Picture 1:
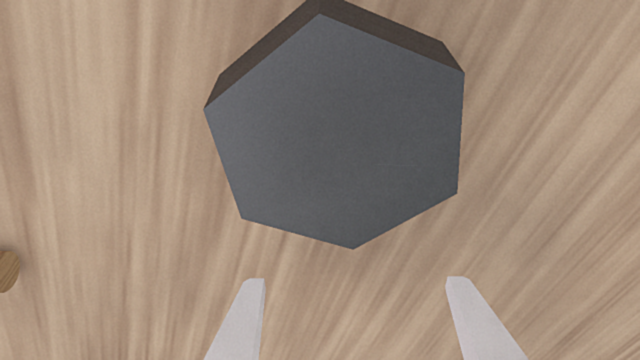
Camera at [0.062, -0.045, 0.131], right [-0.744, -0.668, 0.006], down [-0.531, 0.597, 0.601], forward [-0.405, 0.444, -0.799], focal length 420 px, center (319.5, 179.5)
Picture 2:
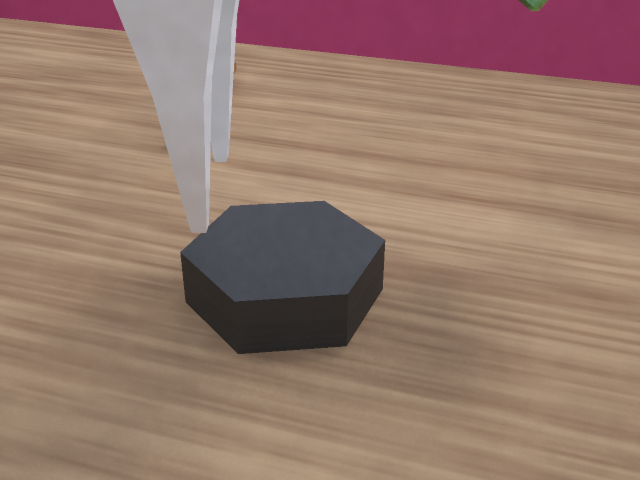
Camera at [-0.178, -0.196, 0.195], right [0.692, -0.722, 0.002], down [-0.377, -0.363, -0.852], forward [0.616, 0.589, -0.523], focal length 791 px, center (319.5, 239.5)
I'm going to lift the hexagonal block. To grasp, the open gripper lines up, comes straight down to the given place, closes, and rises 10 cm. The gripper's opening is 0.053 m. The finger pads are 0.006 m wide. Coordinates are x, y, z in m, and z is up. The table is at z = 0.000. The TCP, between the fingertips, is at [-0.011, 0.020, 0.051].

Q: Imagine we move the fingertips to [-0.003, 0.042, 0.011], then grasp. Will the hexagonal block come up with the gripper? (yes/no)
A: no

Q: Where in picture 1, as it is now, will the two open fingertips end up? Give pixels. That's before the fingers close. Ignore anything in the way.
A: [223, 216] and [361, 215]
